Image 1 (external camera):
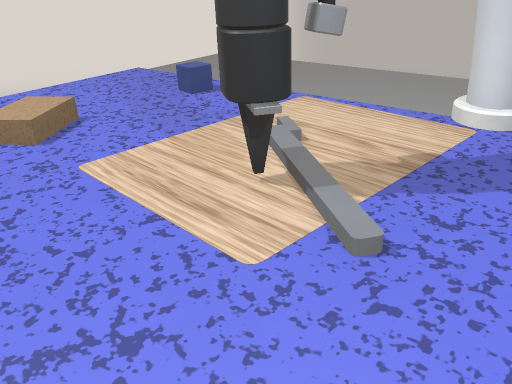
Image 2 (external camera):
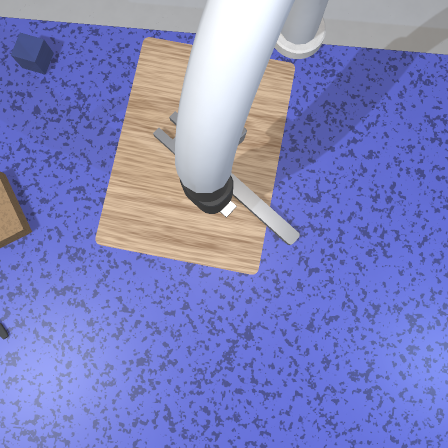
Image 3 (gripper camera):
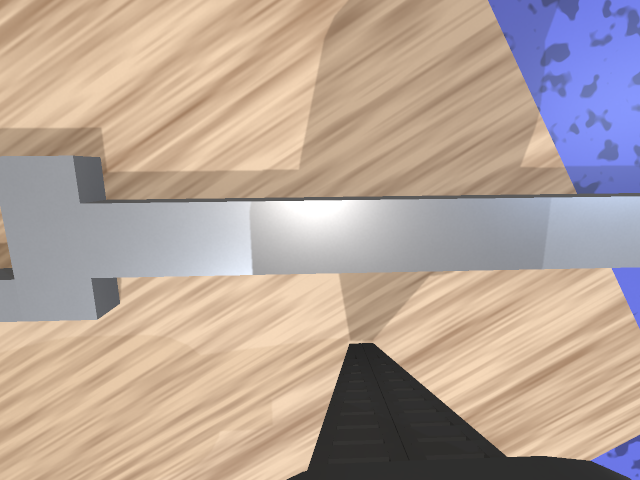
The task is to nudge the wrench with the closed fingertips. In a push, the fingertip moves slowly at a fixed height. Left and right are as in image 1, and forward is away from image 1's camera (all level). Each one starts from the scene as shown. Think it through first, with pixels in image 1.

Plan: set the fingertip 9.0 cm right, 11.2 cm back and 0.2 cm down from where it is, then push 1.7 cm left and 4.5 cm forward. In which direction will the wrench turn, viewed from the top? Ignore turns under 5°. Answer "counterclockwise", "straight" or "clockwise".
Center of mass: (299, 162)
Path: (389, 235) to (352, 206)
Looking along the push, its line passes 0.1 cm left of the center of mass.
That leaves almost no lever to turn it.
Answer: straight

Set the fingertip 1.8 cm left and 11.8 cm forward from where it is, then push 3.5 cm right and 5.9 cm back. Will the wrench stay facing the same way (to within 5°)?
Center of mass: (299, 162)
Path: (241, 130) to (273, 148)
Looking along the push, its line passes 0.2 cm right of the center of mass.
That leaves almost no lever to turn it.
Answer: Yes.

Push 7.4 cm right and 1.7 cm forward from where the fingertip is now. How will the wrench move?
Center of mass: (299, 162)
Path: (258, 171) to (337, 161)
Looking along the push, its line passes 1.3 cm right of the center of mass.
Pushing on the right turns it counterclockwise.
Answer: It slides, and turns counterclockwise by about 20° (seen from above).

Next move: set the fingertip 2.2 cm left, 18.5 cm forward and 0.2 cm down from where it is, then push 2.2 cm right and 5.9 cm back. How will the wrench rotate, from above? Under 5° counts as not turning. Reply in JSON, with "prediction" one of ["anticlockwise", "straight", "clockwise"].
Center of mass: (299, 162)
Path: (240, 115) to (257, 129)
The line of the push goes through the center of mass.
That leaves almost no lever to turn it.
Answer: {"prediction": "straight"}

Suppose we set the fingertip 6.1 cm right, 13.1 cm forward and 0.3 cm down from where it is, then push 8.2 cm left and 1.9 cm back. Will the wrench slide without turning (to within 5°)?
Center of mass: (299, 162)
Path: (309, 127) to (238, 134)
Looking along the push, its line passes 10.1 cm right of the center of mass.
Pushing on the right turns it counterclockwise.
Answer: No
